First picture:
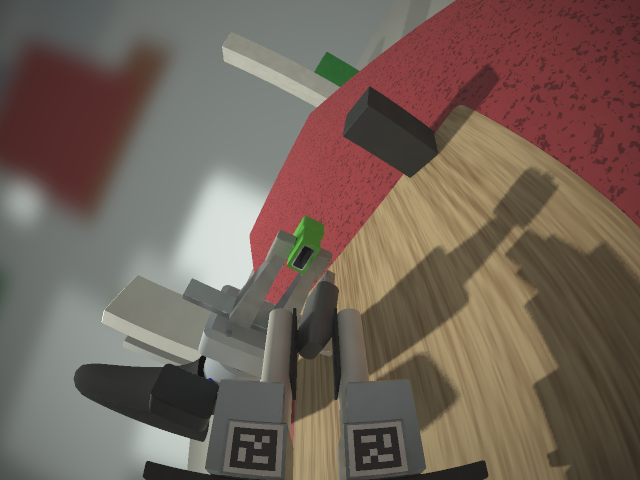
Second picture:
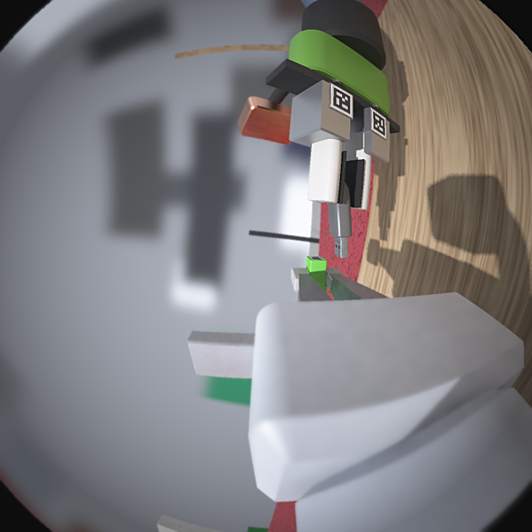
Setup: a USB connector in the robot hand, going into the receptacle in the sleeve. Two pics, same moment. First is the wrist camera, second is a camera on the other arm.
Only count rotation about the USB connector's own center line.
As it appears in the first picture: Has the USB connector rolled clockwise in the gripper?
Yes
